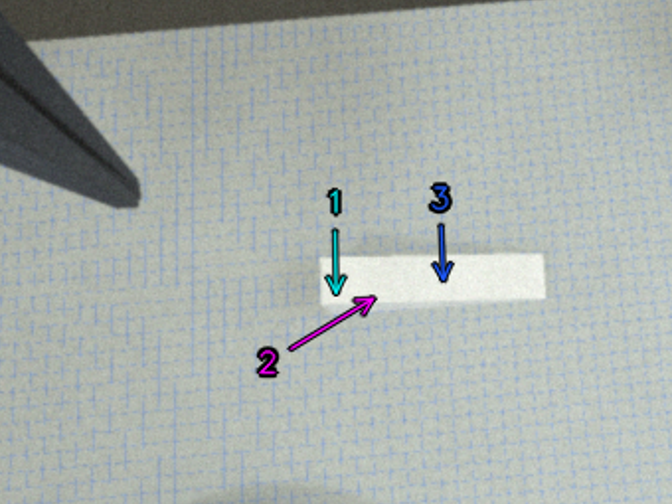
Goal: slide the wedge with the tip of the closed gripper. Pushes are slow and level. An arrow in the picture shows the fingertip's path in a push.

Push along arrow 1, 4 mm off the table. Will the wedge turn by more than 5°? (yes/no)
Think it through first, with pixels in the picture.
The push goes from [335, 231] to [336, 292].
In the picture, it goes mostly down.
The center of mass is at [409, 282].
The push's line passes left of the center of mass.
Pushing down, left of the center of mass, turns it counterclockwise.
Answer: yes
